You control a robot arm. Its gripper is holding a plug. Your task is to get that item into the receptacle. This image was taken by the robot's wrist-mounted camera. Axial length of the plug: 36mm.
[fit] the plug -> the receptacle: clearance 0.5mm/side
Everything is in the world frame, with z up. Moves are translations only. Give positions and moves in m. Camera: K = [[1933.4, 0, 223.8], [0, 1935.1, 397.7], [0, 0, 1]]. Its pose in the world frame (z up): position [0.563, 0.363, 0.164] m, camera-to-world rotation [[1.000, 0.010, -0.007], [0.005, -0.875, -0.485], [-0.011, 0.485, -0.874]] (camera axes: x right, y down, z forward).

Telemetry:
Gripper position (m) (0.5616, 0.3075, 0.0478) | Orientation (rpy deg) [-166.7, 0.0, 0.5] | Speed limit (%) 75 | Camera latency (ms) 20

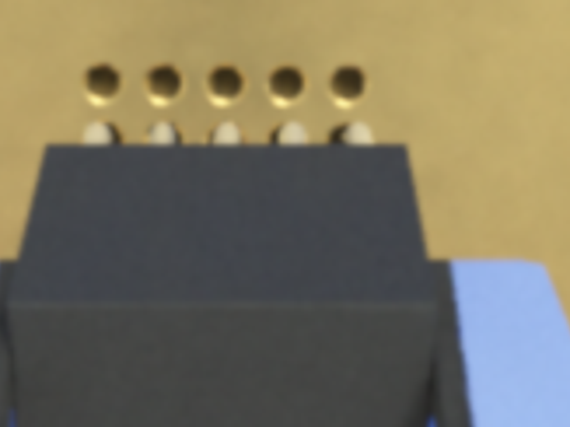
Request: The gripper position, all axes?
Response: (0.5616, 0.3075, 0.0478)
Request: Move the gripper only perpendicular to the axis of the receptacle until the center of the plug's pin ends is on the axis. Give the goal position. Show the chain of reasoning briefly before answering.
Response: Now at (0.5616, 0.3075, 0.0478)
Move by (-0.0003, 0.0002, 0.0000)
x: 0.5616 - 0.0003 = 0.5613
y: 0.3075 + 0.0002 = 0.3077
z: 0.0478 + 0.0000 = 0.0478
=> (0.5613, 0.3077, 0.0478)
